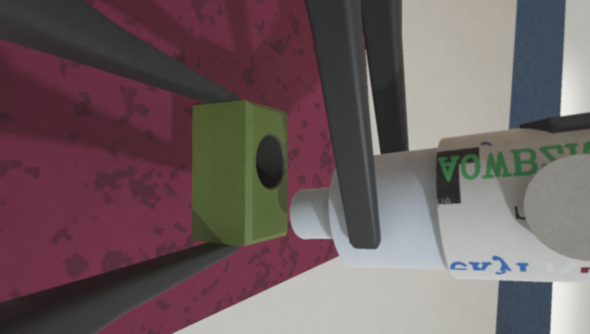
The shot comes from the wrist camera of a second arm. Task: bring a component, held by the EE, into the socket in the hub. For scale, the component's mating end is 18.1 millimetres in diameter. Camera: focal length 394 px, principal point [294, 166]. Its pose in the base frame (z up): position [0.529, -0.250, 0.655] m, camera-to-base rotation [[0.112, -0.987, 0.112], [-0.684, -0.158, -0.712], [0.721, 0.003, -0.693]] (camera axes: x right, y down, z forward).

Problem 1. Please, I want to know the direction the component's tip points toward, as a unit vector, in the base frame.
[-0.14, 0.22, -0.97]

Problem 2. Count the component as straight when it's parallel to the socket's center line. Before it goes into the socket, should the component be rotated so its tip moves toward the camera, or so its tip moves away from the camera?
It should be rotated so its tip moves toward the camera.

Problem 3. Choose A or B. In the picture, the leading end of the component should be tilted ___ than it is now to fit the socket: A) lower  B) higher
B

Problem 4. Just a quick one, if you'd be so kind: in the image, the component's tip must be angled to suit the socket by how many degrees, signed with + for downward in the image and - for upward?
-5°

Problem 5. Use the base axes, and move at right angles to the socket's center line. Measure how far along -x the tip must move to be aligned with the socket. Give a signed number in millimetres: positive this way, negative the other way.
-18.3

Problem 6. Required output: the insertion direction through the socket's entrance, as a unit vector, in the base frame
[-0.05, 0.26, -0.96]

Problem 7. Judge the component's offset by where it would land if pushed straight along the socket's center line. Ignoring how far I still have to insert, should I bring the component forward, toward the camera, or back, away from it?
I should bring it forward.

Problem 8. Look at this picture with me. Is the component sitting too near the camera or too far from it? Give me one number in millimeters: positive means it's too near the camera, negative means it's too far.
-6.6 mm

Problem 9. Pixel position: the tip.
[301, 214]

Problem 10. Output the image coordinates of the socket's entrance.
[271, 161]

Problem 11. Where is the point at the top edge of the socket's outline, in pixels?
[272, 135]

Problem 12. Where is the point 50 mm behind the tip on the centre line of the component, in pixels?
[443, 207]

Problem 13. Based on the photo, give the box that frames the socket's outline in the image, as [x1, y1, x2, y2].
[256, 135, 284, 187]

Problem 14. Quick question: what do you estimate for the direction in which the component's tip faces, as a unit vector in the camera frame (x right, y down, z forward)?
[-0.86, 0.10, 0.50]

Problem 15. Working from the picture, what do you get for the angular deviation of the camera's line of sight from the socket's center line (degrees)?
58 deg

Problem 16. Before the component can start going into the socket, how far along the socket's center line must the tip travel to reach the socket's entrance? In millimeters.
9.5 mm

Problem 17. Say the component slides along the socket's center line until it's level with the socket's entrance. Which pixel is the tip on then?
[279, 212]

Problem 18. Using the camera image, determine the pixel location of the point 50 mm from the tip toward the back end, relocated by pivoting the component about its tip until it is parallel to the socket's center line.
[444, 222]

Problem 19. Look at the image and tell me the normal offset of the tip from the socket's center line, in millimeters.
20.1 mm
